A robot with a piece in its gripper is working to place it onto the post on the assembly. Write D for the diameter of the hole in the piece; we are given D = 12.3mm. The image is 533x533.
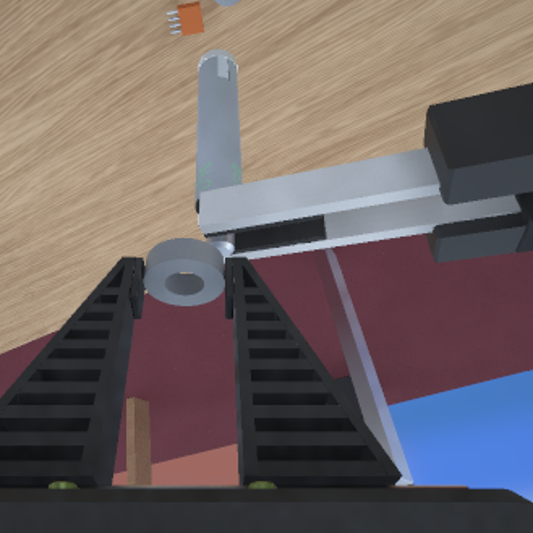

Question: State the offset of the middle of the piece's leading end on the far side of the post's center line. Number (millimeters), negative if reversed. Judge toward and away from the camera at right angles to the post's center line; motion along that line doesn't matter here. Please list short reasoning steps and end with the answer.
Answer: Leading end at [185, 262], post at [219, 252]
Gap along the axis ≈ 4.1 mm
Pushed straight on, it lands at [185, 251]
Its miss has a component of 0.3 px to the near side
Scale that way ≈ 1.68 px/mm
Offset = 0.3 / 1.68 = 0.2 mm
Answer: -0.2

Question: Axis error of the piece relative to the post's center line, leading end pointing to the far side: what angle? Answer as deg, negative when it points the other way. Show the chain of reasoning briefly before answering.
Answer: Leading end at [185, 262]
10 mm back along its center line: [184, 288]
If it were straight, that would be at [184, 290]
The difference has a component of 1.6 px to the near side
At about 1.56 px/mm, that's 1.6 / 1.56 = 1.0 mm
Its tail end leans asin(1.0 / 10) = 6° that way, so its leading end points to the far side
Answer: 6

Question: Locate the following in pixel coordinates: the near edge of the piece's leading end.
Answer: [184, 237]

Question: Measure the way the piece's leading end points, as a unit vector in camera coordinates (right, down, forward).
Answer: [0.00, -0.77, 0.64]

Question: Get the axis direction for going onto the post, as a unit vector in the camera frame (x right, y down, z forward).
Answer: [0.00, -0.83, 0.56]
